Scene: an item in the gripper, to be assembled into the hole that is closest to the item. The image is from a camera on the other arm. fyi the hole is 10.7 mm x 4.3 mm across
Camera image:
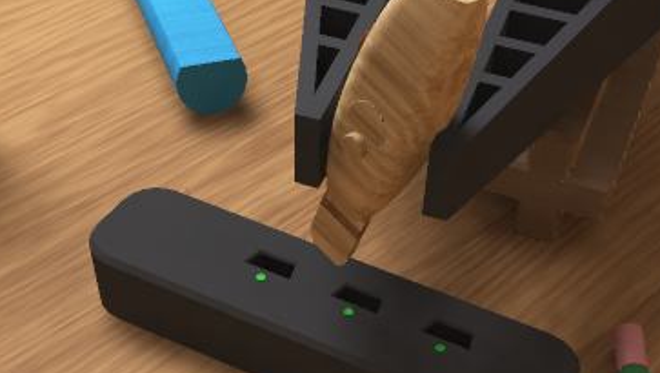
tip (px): (329, 250)
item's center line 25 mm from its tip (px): (369, 165)
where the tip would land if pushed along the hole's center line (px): (328, 301)

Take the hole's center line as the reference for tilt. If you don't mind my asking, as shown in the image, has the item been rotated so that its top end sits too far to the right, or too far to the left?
Its top end sits 16° too far to the right.

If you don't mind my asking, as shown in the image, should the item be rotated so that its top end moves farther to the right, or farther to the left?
Its top end should move 16° farther to the left.

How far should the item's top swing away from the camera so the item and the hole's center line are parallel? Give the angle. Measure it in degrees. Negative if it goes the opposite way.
8

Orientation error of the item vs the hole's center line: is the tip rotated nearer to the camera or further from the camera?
further

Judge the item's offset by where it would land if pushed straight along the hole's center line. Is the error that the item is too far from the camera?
No

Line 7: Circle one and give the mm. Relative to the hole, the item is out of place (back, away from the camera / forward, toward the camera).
Forward, toward the camera, 1.7 mm

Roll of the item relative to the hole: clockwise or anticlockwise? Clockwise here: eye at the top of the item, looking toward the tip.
clockwise
